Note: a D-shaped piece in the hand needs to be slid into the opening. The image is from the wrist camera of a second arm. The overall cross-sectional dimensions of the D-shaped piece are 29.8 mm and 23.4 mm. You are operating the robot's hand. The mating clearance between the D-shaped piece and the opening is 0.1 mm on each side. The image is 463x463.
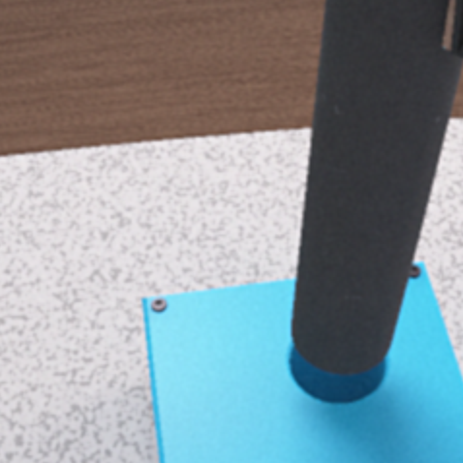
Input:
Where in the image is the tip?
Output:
(341, 331)

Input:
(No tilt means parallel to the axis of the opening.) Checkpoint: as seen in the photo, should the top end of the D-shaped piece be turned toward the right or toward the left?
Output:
left

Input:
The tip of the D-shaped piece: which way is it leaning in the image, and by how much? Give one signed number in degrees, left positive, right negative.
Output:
3°

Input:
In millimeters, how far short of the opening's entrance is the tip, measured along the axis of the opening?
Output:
18.5 mm

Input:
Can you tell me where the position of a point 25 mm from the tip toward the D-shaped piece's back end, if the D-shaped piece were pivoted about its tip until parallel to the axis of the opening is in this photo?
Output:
(347, 277)

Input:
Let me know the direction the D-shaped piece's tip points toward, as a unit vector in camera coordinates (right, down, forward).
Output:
[-0.07, 0.63, 0.77]

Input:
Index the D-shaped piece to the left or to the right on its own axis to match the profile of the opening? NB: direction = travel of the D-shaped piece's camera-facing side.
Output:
right

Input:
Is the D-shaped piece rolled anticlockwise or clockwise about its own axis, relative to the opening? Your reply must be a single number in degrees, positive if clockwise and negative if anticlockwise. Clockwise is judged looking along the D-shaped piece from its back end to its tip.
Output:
23

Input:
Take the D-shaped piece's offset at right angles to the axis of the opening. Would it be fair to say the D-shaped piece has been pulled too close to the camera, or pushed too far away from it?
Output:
pulled

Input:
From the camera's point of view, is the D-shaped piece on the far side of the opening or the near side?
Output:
The near side

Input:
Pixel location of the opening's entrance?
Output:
(338, 360)

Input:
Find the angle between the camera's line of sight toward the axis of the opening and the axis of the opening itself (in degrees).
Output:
33

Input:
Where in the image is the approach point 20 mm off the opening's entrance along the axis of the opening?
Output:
(342, 322)
